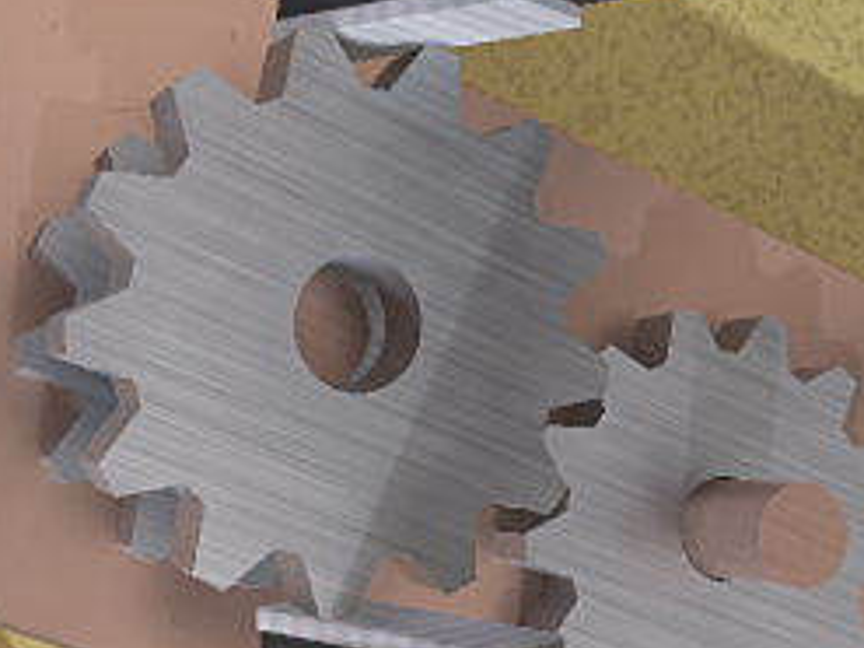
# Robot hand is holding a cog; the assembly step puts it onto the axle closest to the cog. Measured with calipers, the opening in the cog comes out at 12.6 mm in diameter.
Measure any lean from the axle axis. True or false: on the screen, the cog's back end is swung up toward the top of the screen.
False
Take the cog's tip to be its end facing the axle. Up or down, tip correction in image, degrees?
Down 4°
